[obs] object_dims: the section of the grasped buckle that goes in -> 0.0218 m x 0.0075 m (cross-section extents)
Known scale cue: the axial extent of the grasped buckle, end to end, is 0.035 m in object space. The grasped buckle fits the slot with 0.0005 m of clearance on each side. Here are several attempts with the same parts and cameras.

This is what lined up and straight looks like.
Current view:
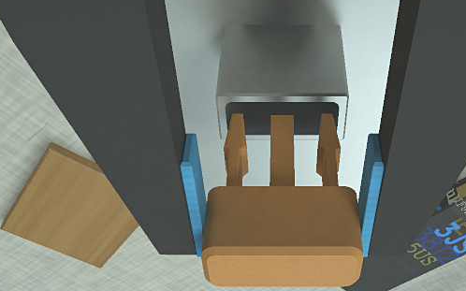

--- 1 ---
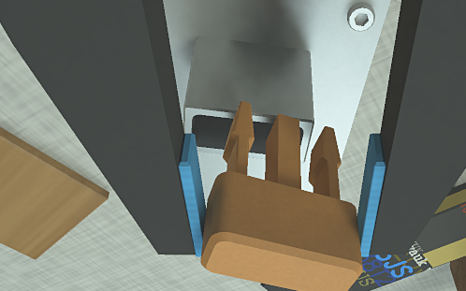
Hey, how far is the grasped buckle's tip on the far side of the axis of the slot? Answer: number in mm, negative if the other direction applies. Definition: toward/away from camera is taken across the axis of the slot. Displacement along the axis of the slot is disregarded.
-4

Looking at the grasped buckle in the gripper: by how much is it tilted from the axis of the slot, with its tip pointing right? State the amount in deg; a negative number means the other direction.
0

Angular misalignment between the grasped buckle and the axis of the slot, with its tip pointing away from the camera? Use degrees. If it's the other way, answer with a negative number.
0

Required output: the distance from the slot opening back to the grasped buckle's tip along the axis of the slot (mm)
2 mm

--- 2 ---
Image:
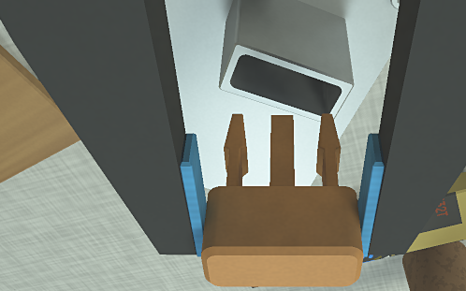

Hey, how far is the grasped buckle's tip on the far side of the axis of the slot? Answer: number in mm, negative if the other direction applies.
2

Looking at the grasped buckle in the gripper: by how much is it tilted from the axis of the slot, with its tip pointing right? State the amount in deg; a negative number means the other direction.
0

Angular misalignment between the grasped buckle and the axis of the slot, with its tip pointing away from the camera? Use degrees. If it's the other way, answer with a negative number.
0

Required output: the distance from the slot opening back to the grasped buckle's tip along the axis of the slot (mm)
11 mm
